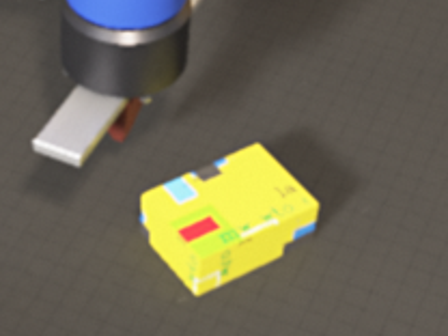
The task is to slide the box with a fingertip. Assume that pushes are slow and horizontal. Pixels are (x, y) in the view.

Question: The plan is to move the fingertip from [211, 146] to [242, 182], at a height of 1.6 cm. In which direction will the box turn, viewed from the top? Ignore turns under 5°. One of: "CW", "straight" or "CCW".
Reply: CW
